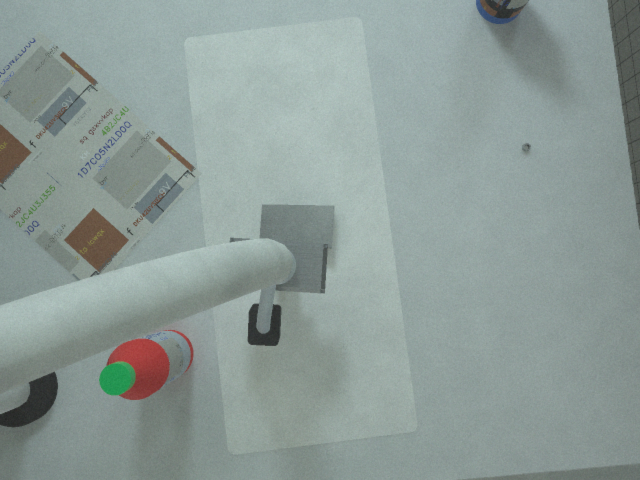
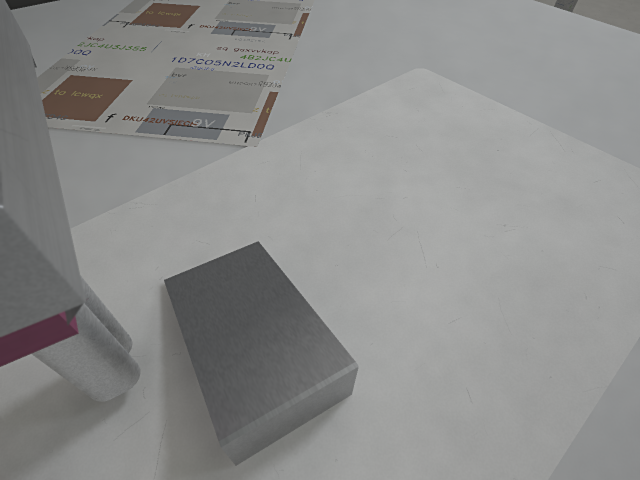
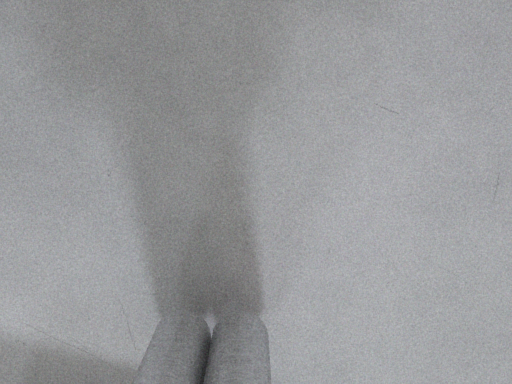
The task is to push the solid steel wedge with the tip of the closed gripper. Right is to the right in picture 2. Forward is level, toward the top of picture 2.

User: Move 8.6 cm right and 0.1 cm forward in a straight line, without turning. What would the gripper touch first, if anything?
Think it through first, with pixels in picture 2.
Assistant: Path of the gripper's tip: (112, 366) to (318, 364)
Height above the table: 0.9 cm to 0.9 cm
After 2.4 cm, a finger hits the solid steel wedge at (197, 368).
Answer: The solid steel wedge
